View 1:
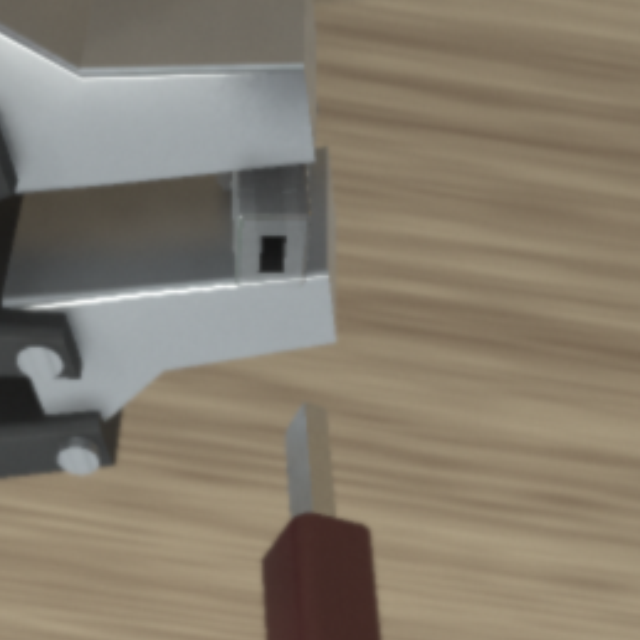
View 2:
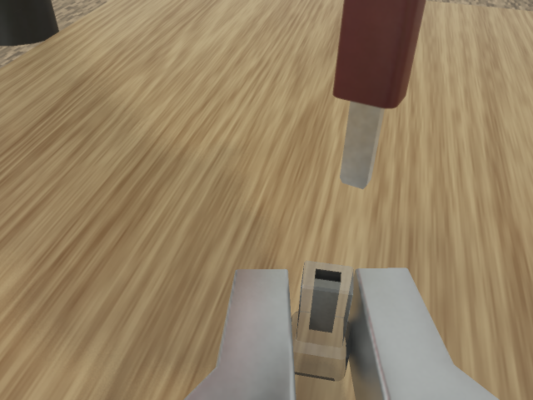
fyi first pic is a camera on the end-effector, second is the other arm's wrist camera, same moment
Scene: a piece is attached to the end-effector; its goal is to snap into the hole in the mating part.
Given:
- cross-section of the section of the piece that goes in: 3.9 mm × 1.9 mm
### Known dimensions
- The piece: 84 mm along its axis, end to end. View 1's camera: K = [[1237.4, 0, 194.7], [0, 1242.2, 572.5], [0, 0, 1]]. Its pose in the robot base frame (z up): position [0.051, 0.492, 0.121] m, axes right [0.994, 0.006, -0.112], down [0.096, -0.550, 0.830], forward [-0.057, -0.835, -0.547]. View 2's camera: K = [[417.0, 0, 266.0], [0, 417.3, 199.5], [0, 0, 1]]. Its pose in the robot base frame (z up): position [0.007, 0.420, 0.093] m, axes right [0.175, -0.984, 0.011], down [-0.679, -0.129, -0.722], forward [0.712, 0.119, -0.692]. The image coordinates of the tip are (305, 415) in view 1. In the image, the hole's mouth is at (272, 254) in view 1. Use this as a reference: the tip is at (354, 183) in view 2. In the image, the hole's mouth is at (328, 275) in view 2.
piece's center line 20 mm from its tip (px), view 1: (321, 624)
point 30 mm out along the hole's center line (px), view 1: (290, 530)
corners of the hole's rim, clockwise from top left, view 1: (261, 235), (286, 235), (283, 273), (258, 273)
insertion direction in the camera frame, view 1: [-0.01, -0.82, 0.57]
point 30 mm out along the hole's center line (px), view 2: (352, 101)
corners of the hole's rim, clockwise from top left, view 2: (315, 268), (341, 272), (340, 282), (314, 278)
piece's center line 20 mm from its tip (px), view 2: (378, 37)
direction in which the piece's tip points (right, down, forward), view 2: [-0.01, 0.80, 0.60]
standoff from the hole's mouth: 17.0 mm
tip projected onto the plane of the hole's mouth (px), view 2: (340, 268)
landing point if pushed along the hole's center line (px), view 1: (293, 271)

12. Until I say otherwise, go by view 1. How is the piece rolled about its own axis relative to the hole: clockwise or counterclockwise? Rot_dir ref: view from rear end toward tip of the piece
clockwise

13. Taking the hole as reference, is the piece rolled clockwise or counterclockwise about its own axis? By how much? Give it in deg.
clockwise, 20.0 degrees

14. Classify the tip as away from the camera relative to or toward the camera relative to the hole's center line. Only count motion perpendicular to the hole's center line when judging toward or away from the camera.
away

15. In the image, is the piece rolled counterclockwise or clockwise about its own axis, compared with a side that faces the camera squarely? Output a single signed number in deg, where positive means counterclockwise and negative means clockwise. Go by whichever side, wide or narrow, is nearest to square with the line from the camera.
-27.6
